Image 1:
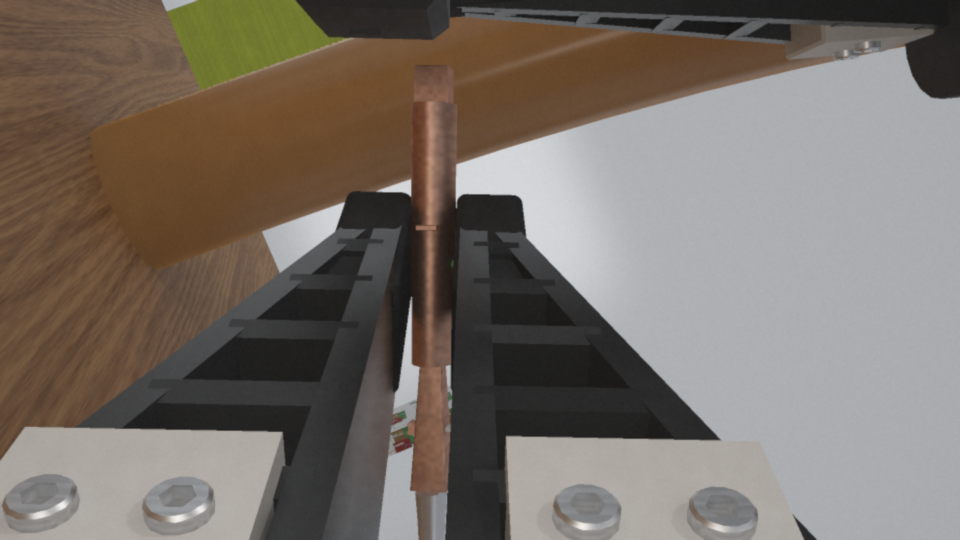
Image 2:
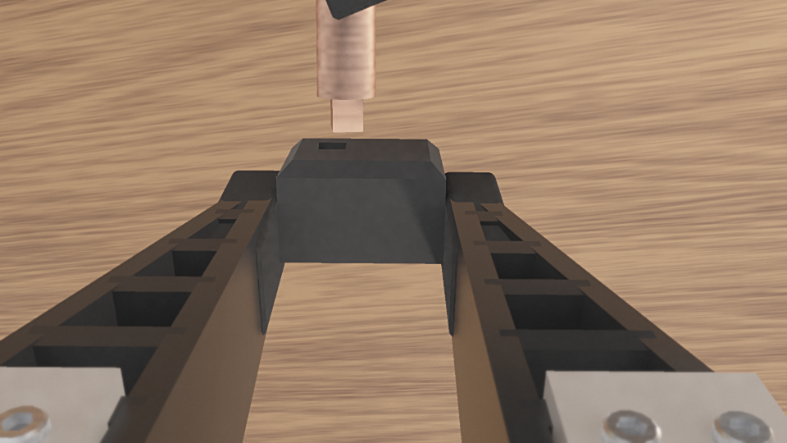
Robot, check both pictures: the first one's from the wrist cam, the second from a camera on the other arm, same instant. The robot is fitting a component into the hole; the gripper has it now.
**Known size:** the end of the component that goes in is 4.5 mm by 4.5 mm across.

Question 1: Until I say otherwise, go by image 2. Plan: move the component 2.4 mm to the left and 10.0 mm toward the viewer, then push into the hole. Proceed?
Not yet. That move goes the wrong way. Roll the component 8° clockwise, as seen from its tail end. Shift the component 2.4 mm to the left and 10.0 mm away from the viewer. Then guide it straight in.

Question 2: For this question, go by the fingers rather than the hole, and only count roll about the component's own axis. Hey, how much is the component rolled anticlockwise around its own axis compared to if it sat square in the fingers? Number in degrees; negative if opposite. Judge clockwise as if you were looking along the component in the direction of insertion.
8
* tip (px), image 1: (434, 67)
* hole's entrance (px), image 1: (363, 31)
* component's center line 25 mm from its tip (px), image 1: (433, 255)
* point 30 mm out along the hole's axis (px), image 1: (360, 252)
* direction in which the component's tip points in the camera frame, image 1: [0.01, -1.00, -0.07]
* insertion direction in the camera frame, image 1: [0.02, -1.00, -0.07]
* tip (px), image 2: (346, 128)
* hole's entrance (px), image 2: (331, 145)
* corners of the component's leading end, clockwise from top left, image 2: (330, 125), (360, 125), (363, 132), (332, 132)
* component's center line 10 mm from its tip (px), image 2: (346, 61)
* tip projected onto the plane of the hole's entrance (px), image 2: (347, 161)
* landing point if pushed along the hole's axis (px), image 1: (434, 29)
